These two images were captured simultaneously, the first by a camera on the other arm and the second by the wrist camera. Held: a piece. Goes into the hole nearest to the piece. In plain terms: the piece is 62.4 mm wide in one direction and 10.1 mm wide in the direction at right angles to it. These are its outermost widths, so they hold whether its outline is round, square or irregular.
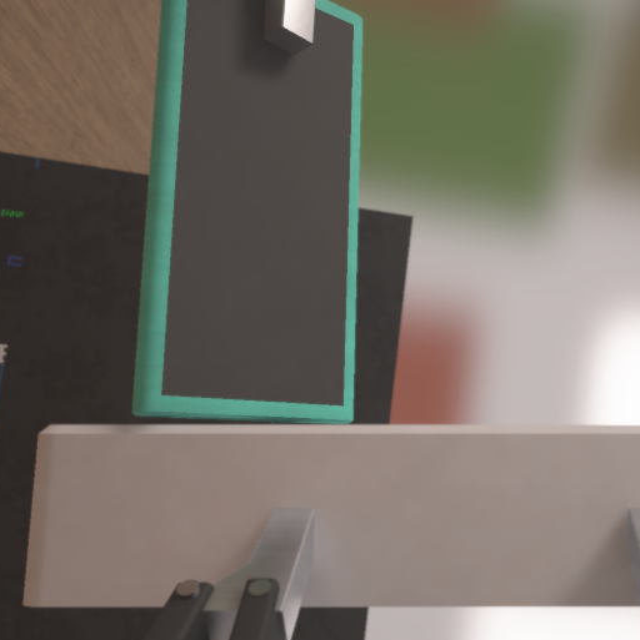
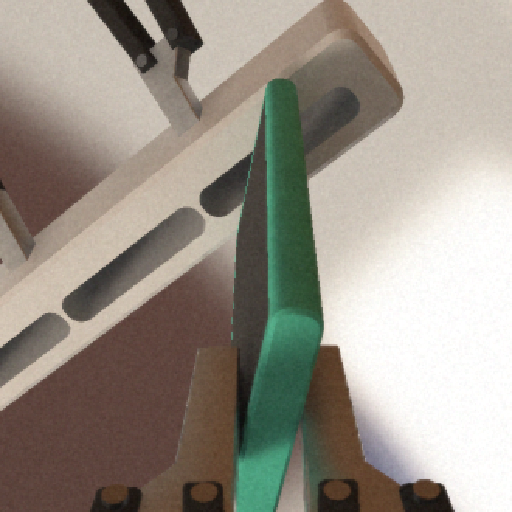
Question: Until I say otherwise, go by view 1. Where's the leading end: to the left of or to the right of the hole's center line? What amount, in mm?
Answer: Right, 5.0 mm

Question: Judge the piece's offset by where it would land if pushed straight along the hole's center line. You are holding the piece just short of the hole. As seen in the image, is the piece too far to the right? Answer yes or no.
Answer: Yes

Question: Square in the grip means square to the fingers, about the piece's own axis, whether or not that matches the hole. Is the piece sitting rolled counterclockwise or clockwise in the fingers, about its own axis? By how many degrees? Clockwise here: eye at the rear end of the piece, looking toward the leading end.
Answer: Clockwise, 12°

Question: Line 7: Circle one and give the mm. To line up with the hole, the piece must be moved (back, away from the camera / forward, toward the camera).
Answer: Back, away from the camera, 1.7 mm

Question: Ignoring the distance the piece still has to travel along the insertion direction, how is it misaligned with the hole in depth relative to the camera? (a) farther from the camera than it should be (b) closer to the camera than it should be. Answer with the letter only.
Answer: b

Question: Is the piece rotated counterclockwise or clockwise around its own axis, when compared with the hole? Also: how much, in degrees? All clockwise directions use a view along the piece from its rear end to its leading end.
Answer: Counterclockwise, 39°

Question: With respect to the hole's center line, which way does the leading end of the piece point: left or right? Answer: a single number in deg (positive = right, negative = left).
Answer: 0

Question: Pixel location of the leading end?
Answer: [252, 419]

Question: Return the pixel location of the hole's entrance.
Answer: [233, 428]

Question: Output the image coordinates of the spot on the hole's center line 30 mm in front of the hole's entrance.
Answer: [238, 324]

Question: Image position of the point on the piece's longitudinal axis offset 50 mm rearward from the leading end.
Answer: [259, 249]

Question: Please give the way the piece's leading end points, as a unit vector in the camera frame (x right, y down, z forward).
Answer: [0.00, 0.99, -0.15]

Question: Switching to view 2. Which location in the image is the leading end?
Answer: [265, 166]

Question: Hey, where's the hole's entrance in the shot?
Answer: [277, 154]

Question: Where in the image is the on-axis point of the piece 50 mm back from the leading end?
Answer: [266, 237]

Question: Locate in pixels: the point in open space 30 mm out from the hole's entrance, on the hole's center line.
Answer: [279, 192]

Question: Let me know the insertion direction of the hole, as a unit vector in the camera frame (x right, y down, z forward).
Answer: [-0.01, -0.45, 0.89]

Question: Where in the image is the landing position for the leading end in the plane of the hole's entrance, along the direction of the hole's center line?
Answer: [265, 163]

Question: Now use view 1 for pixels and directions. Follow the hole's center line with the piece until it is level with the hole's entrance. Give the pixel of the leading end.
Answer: [251, 428]

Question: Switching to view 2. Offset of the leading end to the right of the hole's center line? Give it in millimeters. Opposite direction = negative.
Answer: -4.2

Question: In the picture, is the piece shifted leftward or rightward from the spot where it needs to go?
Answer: It's shifted leftward.
